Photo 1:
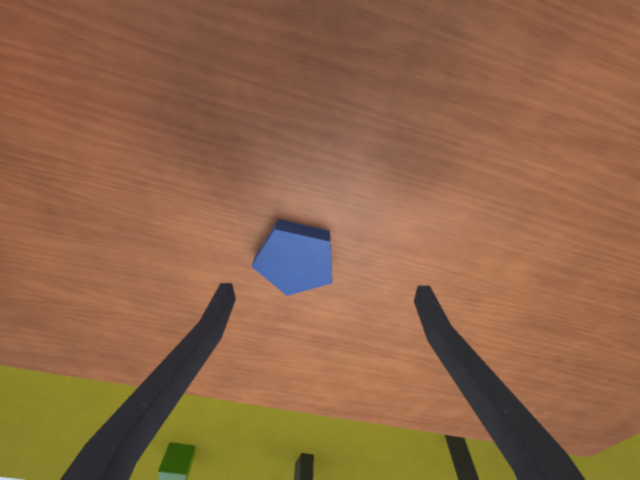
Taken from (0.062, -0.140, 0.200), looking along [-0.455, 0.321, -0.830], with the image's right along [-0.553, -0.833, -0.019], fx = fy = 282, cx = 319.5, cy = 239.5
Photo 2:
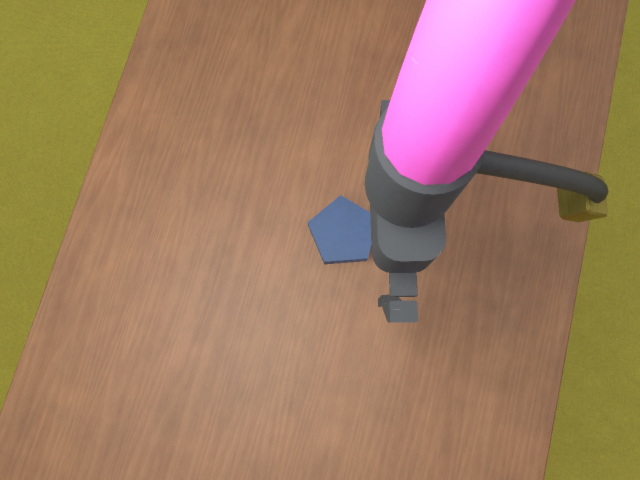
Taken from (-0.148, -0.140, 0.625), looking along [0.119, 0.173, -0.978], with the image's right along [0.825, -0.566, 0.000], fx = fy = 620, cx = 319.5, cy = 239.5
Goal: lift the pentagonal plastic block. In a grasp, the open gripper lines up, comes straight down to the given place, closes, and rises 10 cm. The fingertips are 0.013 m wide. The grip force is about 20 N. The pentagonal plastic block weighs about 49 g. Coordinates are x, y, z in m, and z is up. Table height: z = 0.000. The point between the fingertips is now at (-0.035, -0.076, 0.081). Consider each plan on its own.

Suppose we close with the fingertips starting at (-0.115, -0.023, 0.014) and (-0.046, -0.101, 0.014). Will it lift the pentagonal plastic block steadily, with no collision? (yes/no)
no

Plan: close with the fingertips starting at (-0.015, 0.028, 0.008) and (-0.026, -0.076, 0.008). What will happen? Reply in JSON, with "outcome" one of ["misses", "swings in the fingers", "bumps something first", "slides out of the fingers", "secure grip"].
{"outcome": "slides out of the fingers"}

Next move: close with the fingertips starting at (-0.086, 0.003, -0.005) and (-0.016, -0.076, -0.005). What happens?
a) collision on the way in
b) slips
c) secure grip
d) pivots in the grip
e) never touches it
a

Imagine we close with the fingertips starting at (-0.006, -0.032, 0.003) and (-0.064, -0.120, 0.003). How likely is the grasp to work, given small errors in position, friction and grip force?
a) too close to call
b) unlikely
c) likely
b

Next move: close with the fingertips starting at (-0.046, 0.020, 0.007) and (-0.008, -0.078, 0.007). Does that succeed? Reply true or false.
true

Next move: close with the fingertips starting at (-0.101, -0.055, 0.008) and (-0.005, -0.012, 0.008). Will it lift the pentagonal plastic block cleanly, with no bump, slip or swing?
Yes

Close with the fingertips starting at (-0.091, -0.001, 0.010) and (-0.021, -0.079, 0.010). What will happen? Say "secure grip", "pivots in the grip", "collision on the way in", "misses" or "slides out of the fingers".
secure grip

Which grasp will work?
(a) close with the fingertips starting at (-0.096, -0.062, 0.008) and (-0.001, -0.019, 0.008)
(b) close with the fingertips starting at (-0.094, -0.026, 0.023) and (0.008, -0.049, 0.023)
(a)

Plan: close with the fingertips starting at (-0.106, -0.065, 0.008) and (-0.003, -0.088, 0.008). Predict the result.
A finger catches its edge, and pushes it aside.
